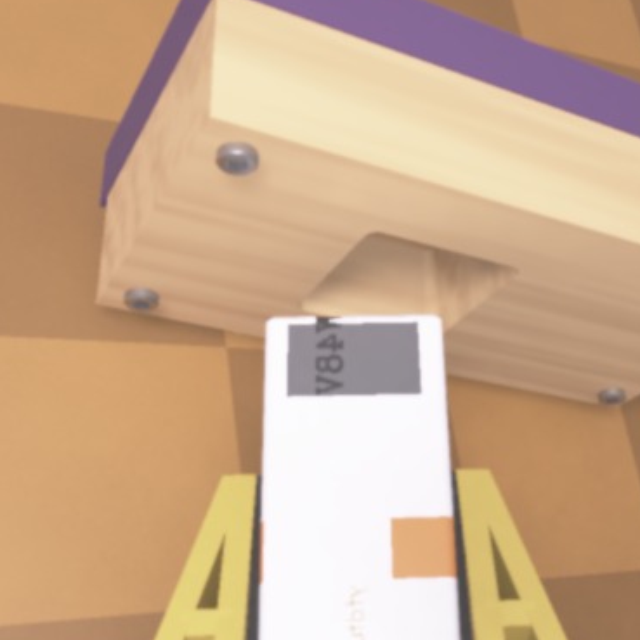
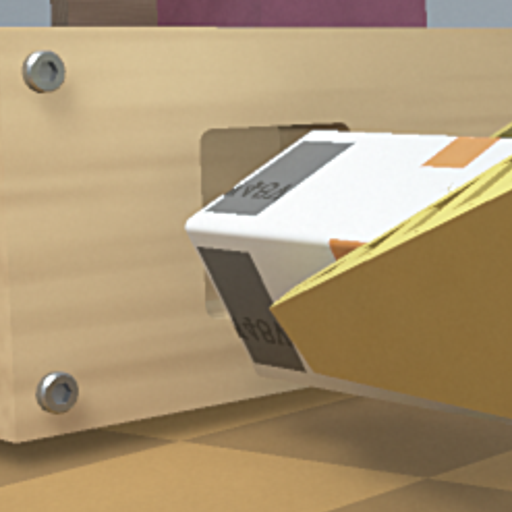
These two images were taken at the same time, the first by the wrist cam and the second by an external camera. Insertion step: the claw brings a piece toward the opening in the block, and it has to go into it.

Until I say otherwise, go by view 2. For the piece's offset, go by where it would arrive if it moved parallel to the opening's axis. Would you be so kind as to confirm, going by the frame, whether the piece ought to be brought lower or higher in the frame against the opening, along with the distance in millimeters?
Higher, 4.6 mm

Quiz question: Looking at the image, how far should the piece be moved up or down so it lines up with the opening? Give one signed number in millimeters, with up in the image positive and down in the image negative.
+4.6 mm

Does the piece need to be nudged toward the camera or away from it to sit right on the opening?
Away from it

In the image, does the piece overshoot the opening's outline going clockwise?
No.
